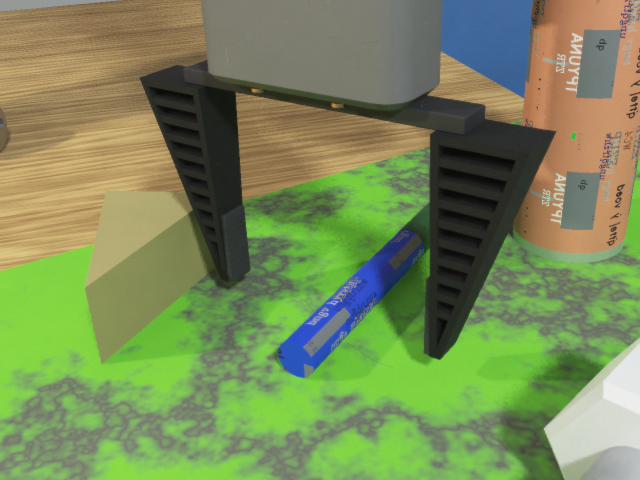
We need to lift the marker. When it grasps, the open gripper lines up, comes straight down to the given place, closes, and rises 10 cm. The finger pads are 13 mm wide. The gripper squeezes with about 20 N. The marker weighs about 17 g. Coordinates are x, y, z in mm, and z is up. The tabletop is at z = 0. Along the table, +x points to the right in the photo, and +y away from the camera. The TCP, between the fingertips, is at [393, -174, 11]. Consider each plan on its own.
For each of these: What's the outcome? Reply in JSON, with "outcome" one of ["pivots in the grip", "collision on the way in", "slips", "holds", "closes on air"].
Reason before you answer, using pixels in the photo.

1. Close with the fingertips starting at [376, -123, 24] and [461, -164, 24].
Open fingertips: [291, 224] and [494, 262]
Their height above the table: 24 mm
Way in: clear.
Between the pads: nothing. They close 8 mm short of it.
Answer: {"outcome": "closes on air"}

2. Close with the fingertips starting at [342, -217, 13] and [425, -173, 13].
Open fingertips: [189, 375] and [408, 300]
Their height above the table: 13 mm
Way in: clear.
The fingers overlap it by 3 mm from their tips.
They meet a corner or a slope.
That's too steep for friction to hold.
Answer: {"outcome": "slips"}

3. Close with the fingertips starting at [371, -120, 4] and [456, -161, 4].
Open fingertips: [284, 260] and [478, 301]
Their height above the table: 4 mm
Way in: clear.
The fingers overlap it by 12 mm from their tips.
Width at the pads: 16 mm
Once gripped, the pads press on it head-on.
Weight: about 17 g
Center of mass: [380, 274], 1 mm horizontally from the middle of where it's gripped
The pads can hold that.
Answer: {"outcome": "holds"}

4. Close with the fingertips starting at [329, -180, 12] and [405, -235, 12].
Open fingertips: [170, 322] and [368, 407]
Their height above the table: 12 mm
Way in: clear.
Between the pads: nothing. They close 4 mm to the side of it.
Answer: {"outcome": "closes on air"}
